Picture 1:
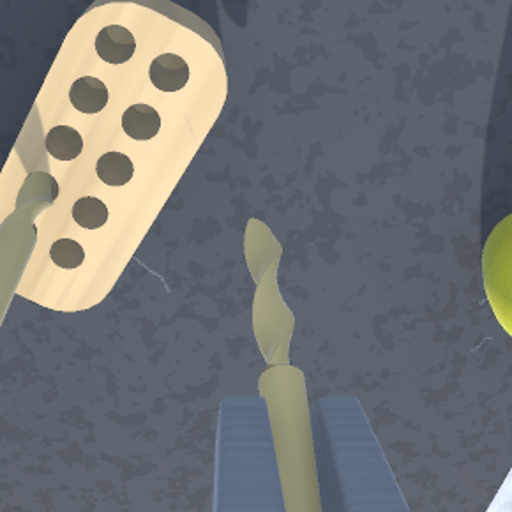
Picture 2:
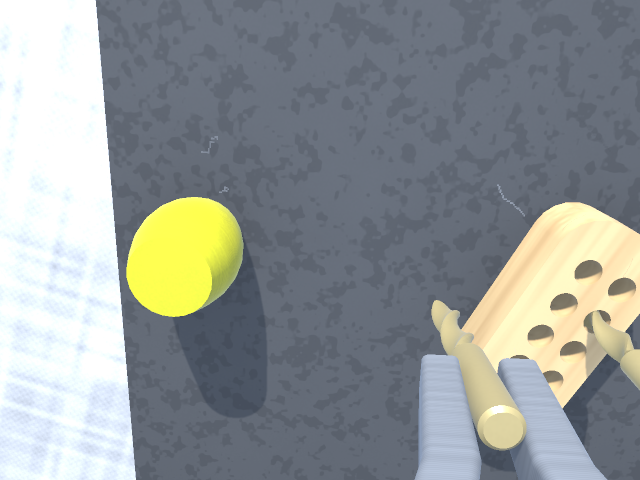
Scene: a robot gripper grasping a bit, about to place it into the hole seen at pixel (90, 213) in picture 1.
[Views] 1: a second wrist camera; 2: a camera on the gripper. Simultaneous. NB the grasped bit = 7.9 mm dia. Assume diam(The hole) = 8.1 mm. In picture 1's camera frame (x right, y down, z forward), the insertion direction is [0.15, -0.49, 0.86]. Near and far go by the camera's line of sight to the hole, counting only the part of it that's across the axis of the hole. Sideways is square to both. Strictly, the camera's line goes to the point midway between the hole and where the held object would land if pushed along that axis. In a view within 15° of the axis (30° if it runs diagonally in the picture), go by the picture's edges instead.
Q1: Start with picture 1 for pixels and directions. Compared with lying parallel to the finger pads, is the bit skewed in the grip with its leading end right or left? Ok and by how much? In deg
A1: 0°
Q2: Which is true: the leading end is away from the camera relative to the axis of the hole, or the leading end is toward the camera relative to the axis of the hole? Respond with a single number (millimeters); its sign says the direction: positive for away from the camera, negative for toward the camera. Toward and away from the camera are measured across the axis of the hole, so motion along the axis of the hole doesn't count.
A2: -2
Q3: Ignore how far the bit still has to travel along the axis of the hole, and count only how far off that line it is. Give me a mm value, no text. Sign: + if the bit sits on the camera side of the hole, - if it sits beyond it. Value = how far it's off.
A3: 2
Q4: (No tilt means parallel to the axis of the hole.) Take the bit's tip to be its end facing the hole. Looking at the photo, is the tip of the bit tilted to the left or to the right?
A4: To the left.
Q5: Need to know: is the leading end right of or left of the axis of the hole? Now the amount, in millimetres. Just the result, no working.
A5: Right, 37 mm
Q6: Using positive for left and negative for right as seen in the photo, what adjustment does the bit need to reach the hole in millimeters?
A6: +37 mm
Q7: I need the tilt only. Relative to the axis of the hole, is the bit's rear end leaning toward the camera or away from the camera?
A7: Away
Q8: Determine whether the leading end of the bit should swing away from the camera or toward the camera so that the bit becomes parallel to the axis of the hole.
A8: Away
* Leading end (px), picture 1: [260, 230]
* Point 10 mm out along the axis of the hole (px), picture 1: [82, 234]
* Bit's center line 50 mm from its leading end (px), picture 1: [286, 428]
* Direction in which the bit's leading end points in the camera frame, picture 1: [0.09, -0.65, 0.75]
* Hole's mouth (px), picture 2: [563, 305]
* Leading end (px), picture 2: [443, 310]
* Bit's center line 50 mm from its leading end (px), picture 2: [477, 378]
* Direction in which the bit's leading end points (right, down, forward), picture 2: [0.09, -0.14, 0.99]
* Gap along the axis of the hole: 4 mm
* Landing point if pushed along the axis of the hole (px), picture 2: [440, 304]
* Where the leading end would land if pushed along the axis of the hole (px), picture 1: [259, 221]
